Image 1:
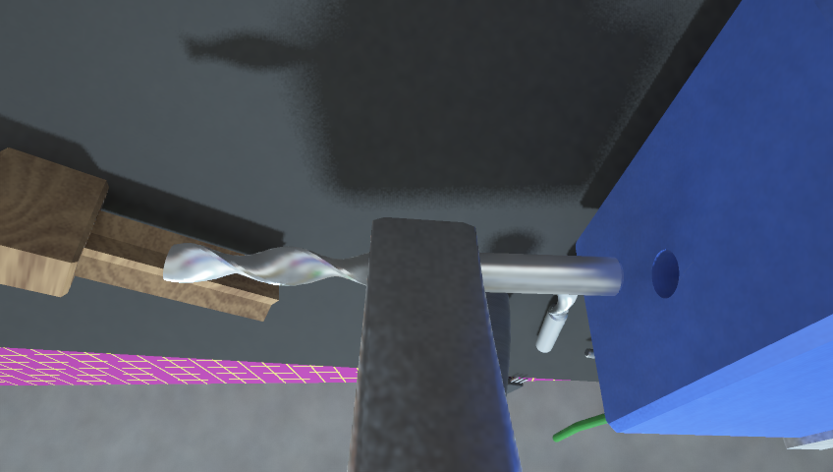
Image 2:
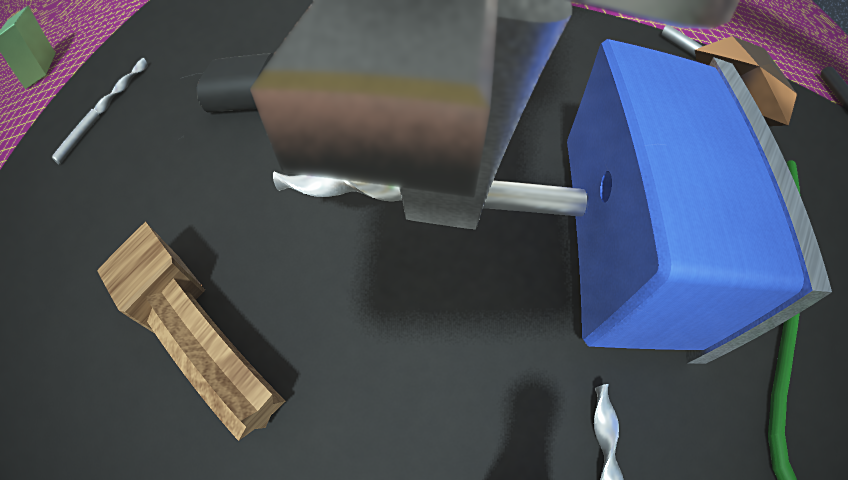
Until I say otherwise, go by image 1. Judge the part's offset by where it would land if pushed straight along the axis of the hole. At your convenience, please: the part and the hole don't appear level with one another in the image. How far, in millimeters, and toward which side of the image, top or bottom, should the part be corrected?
Toward the top, 1 mm

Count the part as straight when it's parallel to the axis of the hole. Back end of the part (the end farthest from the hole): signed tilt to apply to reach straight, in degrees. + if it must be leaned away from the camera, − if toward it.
-2°

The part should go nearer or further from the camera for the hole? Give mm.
Nearer, 5 mm.

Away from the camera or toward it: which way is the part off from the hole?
away

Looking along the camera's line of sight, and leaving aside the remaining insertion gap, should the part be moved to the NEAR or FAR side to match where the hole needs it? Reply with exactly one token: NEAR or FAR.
NEAR
